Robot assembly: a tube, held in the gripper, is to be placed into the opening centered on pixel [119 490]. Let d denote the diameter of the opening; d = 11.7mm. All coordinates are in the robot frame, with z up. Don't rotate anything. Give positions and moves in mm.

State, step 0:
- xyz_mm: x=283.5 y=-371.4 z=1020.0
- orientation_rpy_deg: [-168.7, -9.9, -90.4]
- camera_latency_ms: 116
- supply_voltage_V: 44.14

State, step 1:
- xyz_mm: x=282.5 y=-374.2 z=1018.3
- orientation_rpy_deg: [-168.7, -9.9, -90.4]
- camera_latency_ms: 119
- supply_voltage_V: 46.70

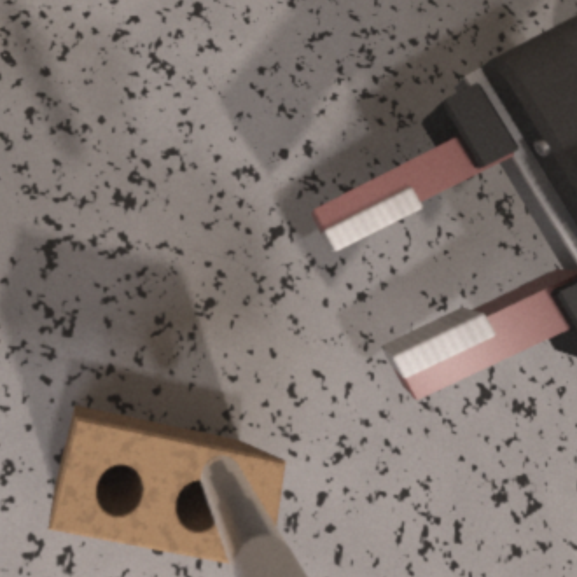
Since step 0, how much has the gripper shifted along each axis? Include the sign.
x=-1.0 y=-2.8 z=-1.7

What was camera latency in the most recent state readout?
119 ms

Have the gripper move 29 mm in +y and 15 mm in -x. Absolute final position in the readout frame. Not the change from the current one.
x=267.5 y=-345.2 z=1018.3
